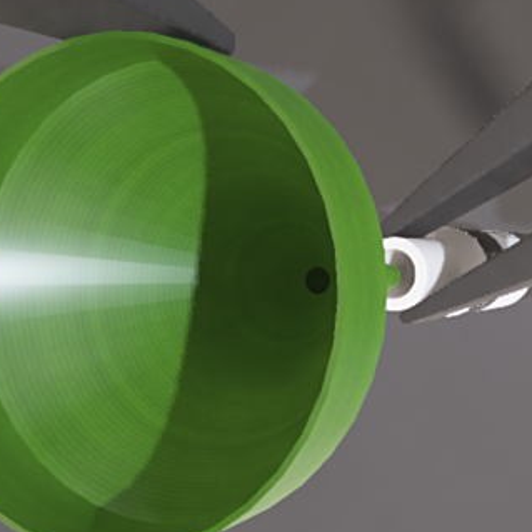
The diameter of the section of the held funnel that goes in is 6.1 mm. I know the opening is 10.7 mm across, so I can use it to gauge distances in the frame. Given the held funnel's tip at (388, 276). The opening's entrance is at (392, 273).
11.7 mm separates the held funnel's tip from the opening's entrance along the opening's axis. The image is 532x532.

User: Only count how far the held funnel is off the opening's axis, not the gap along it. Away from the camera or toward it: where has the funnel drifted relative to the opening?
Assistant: Toward it
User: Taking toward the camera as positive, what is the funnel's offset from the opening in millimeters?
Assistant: 4.8 mm
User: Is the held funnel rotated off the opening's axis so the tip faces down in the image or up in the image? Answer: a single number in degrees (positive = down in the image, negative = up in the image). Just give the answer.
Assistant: 0
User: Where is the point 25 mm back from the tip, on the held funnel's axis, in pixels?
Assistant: (321, 280)
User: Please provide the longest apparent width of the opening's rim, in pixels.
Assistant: 51
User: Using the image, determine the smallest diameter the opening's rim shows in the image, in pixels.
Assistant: 47
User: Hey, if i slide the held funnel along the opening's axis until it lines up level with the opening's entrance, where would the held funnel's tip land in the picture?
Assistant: (413, 275)
